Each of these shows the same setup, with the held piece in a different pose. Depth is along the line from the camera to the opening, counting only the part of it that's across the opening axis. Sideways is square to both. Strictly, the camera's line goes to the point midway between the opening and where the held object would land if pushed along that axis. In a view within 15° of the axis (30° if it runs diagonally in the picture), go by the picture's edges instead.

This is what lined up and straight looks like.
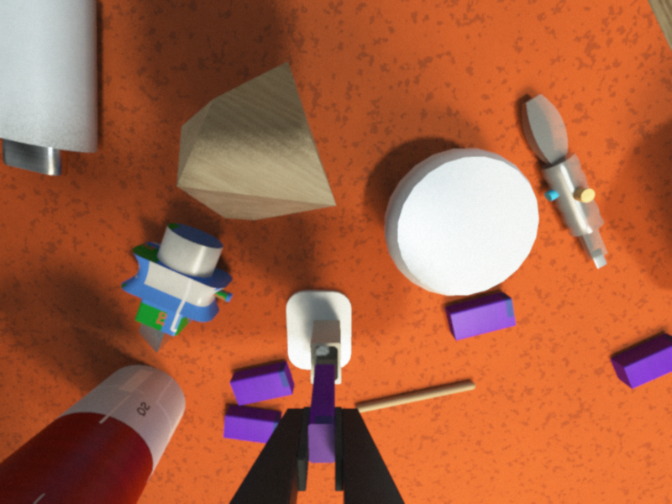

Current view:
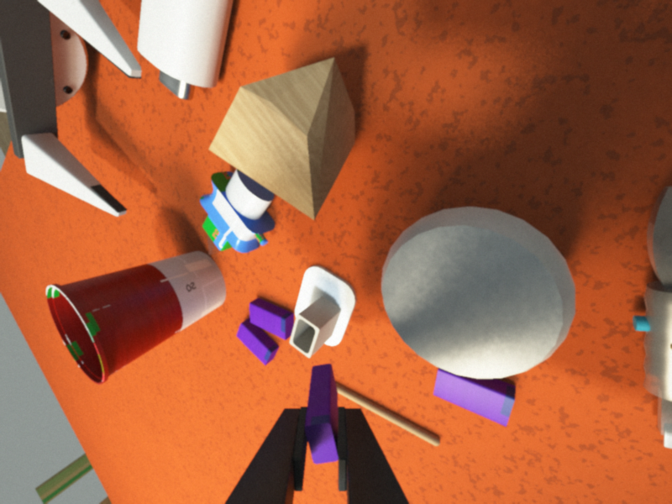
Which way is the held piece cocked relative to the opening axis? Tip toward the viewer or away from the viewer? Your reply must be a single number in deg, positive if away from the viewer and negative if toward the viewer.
+24
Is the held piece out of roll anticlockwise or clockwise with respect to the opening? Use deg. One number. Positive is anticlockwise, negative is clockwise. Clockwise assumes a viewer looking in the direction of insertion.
+30
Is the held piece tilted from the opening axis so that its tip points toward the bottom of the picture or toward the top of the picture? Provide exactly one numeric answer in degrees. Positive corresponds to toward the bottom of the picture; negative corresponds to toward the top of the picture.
-22
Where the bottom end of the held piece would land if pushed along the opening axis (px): (345, 356)
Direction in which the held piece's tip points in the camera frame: [0.00, -0.27, 0.96]

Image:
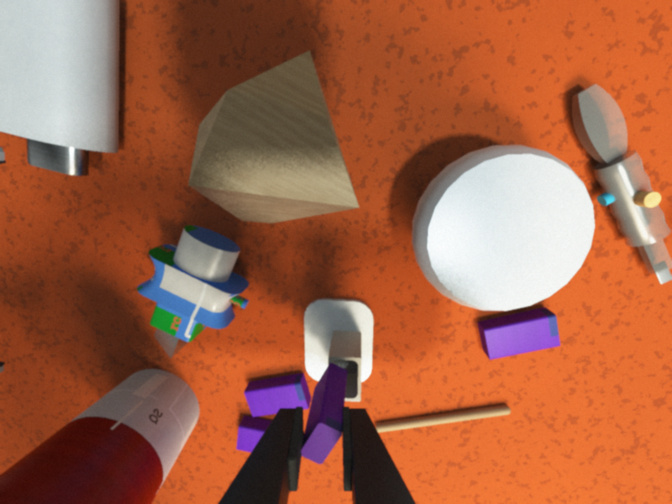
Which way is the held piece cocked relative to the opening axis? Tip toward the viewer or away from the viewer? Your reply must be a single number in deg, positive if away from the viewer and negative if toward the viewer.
-2
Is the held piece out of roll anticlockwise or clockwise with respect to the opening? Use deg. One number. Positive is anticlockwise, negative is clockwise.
-27
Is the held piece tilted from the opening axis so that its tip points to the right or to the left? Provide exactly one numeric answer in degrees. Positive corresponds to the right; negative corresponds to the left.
+1
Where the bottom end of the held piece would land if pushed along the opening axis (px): (330, 378)
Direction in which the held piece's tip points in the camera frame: [0.10, -0.28, 0.95]

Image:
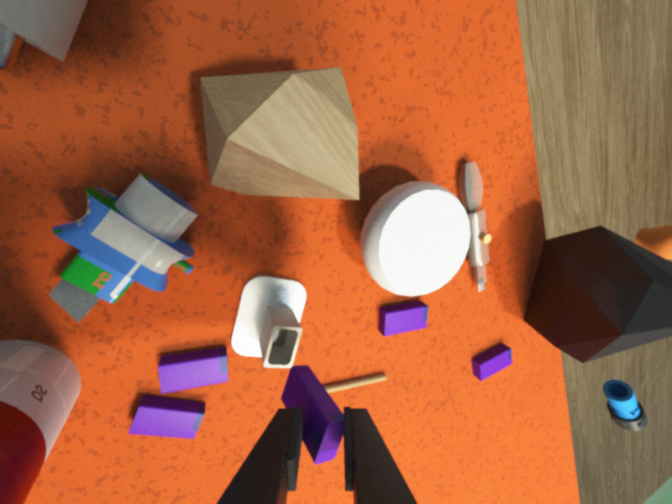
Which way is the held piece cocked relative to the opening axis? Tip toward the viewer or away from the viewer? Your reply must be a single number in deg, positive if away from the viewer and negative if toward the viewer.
-7
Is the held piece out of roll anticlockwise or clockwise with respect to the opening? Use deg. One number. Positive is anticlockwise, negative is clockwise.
-2
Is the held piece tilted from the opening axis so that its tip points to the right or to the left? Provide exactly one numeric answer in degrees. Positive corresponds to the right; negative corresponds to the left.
-10
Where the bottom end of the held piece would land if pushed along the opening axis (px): (285, 352)
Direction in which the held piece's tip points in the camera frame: [-0.51, -0.30, 0.80]

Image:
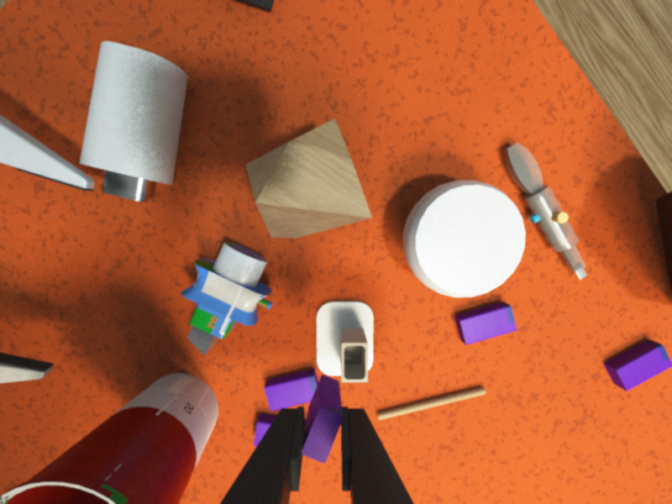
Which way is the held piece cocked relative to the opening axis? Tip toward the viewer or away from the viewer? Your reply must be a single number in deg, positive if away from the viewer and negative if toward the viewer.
+9
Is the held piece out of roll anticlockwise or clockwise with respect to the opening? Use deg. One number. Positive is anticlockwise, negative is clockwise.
-23
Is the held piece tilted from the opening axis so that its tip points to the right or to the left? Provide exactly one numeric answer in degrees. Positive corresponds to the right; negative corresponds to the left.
-1
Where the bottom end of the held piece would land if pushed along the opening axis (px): (325, 362)
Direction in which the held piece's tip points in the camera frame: [-0.02, 0.05, 1.00]

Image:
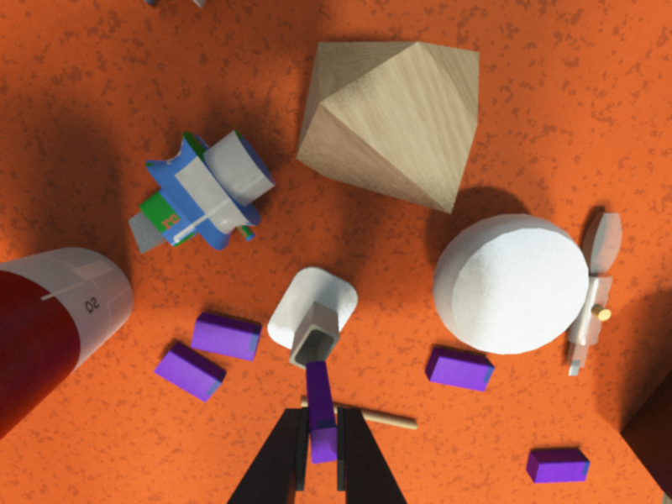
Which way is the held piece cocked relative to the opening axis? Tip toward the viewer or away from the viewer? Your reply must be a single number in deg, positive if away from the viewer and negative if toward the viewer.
-5
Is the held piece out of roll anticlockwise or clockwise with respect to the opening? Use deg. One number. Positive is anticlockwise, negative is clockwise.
+30
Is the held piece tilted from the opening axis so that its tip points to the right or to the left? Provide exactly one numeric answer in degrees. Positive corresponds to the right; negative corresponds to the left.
-8
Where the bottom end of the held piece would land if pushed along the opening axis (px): (316, 367)
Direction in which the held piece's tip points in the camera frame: [-0.15, -0.37, 0.91]

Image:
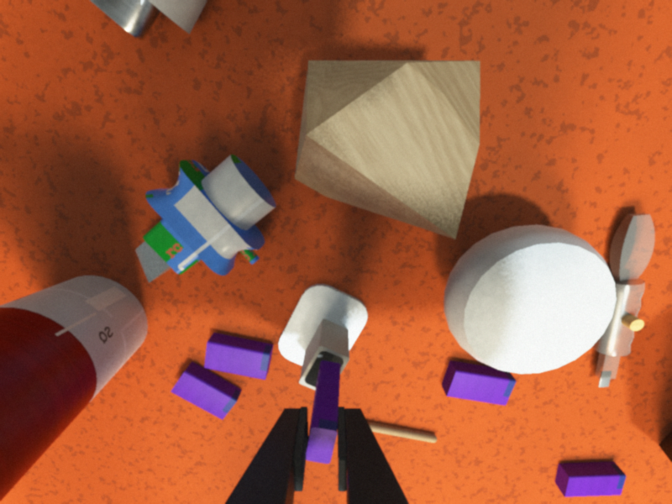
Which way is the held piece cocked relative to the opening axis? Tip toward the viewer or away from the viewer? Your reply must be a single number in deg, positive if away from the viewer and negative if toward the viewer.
-3
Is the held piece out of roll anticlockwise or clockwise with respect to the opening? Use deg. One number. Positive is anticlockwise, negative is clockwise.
+17
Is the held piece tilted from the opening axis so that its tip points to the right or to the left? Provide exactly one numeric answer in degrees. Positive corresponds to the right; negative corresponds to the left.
+1
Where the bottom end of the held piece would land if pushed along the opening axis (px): (328, 374)
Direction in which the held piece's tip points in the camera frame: [0.05, -0.36, 0.93]

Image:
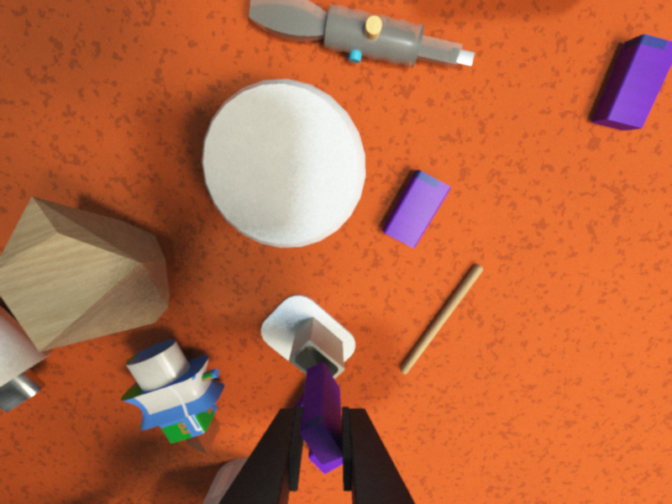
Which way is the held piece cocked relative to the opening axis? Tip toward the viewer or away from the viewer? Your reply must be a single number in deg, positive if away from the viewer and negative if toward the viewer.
-1
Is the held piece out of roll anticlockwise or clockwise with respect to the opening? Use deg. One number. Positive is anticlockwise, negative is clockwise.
-20
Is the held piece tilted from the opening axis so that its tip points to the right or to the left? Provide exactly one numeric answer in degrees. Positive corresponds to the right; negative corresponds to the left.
-1
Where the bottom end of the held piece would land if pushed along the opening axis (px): (324, 369)
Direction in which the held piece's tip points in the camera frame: [-0.02, -0.29, 0.96]
